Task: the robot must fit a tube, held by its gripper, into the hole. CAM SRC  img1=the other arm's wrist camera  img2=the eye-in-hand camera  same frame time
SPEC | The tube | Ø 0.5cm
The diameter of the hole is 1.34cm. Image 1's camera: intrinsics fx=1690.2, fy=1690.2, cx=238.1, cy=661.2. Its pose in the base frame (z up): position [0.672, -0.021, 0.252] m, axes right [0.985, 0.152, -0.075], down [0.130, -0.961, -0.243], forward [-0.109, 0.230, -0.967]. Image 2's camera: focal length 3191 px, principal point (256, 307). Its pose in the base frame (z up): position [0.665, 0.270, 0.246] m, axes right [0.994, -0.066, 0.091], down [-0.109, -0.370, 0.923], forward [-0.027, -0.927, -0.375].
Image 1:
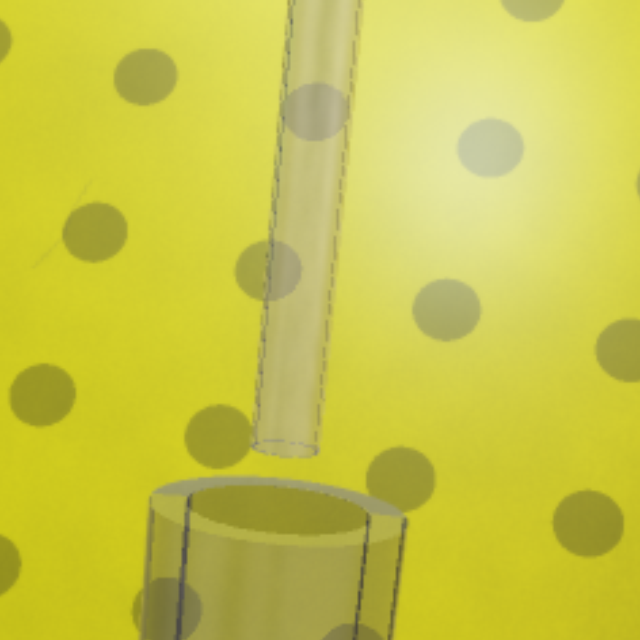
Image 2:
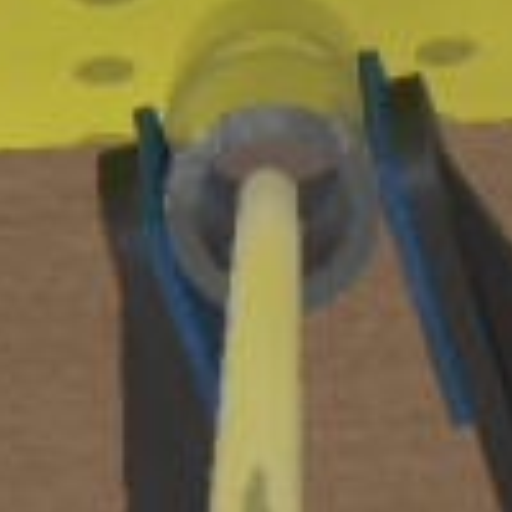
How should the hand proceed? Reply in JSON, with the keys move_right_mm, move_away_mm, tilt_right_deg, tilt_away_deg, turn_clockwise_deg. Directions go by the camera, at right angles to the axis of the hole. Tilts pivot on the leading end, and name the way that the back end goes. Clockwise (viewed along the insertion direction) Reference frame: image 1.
{"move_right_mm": -0.1, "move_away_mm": -1.8, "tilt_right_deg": 0, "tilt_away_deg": 0, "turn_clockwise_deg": 0}
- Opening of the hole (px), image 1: (278, 508)
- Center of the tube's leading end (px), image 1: (285, 448)
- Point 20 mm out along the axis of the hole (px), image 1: (306, 225)
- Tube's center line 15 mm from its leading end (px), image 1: (304, 237)
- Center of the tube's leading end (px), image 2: (268, 198)
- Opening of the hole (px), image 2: (272, 211)
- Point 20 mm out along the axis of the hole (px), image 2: (272, 253)
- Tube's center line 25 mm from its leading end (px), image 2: (266, 253)
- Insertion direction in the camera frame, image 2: [0.00, -0.20, 0.98]
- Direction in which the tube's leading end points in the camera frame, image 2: [0.01, -0.20, 0.98]
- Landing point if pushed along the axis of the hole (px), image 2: (268, 190)
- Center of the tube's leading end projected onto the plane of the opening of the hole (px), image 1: (279, 502)
